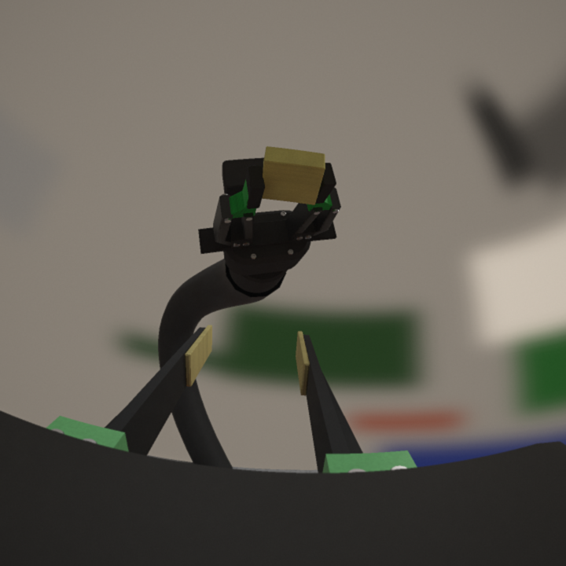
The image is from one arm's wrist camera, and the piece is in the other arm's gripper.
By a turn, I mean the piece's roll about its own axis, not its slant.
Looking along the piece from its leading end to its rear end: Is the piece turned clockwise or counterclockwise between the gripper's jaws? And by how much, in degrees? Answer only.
16° clockwise
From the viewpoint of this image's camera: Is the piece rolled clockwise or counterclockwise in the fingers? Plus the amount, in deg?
16° clockwise
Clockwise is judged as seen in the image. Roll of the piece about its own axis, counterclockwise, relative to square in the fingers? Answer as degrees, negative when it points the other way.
-16
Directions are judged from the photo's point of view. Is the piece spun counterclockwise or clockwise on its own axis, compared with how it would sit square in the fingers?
Clockwise
